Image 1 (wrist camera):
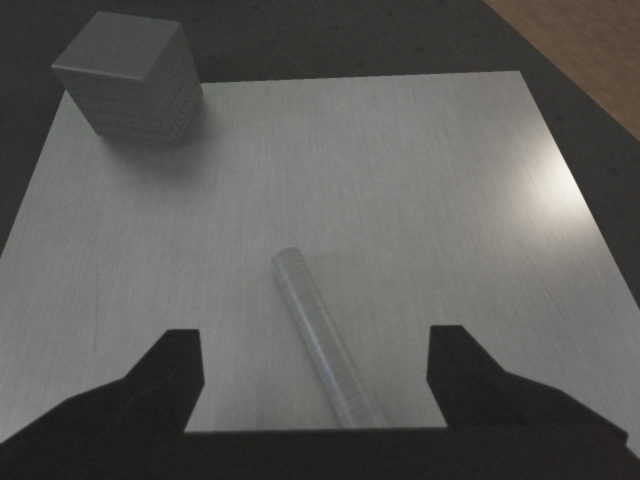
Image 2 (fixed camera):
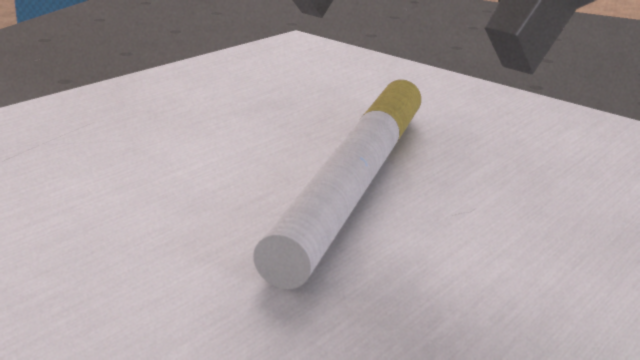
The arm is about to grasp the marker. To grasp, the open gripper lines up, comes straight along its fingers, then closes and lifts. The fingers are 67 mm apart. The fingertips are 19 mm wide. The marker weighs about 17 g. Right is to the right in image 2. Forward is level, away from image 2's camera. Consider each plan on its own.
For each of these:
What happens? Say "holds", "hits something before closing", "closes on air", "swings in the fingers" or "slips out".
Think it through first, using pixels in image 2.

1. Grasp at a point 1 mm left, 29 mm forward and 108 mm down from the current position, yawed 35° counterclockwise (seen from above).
Open fingertips: (273, 271) and (446, 290)
Their height above the table: -49 mm
Way in: a finger hits the table at (459, 113).
Answer: hits something before closing

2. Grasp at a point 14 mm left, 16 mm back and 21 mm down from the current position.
Open fingertips: (261, 78) and (440, 140)
Their height above the table: 38 mm
Way in: clear.
Between the pads: nothing. They close 21 mm short of it.
Answer: closes on air

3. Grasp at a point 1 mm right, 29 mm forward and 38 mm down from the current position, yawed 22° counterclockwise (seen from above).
Open fingertips: (291, 93) and (477, 124)
Their height above the table: 22 mm
Way in: clear.
The fingers overlap it by 2 mm from their tips.
They meet a corner or a slope.
That's too steep for friction to hold.
Answer: slips out

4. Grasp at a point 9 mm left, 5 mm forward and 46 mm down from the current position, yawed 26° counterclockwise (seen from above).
Open fingertips: (254, 142) and (454, 175)
Their height above the table: 13 mm
Way in: clear.
The fingers overlap it by 14 mm from their tips.
Width at the pads: 15 mm
Once gripped, the pads press on it head-on.
Weight: about 17 g
Center of mass: (355, 161)
The pads can hold that.
Answer: holds

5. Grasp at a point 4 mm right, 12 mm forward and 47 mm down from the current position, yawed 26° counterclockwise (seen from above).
Open fingertips: (295, 139) and (492, 170)
Their height above the table: 12 mm
Way in: clear.
The fingers overlap it by 15 mm from their tips.
Width at the pads: 15 mm
Once gripped, the pads press on it about 10° from head-on.
Weight: about 17 g
Center of mass: (355, 161)
The pads can hold that.
Answer: holds
